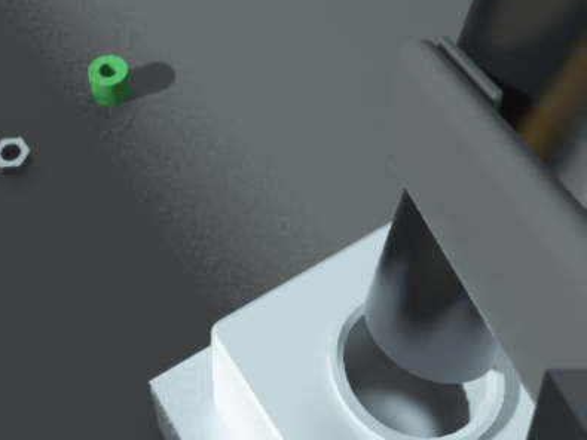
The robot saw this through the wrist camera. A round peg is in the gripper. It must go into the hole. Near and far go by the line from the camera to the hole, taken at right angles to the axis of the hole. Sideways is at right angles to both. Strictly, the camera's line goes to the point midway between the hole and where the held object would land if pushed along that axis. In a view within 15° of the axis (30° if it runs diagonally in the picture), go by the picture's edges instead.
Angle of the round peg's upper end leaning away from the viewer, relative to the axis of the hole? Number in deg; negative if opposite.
11
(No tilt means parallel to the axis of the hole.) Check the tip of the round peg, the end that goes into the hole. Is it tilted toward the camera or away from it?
Toward the camera
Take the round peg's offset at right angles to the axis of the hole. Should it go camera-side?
Yes.
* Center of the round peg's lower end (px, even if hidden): (429, 325)
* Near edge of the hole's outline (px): (387, 423)
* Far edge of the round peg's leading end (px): (448, 285)
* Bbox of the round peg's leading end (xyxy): [371, 277, 489, 379]
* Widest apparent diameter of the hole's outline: 153 px
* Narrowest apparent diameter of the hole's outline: 126 px
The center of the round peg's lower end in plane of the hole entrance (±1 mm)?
No
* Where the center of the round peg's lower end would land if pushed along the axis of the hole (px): (422, 342)
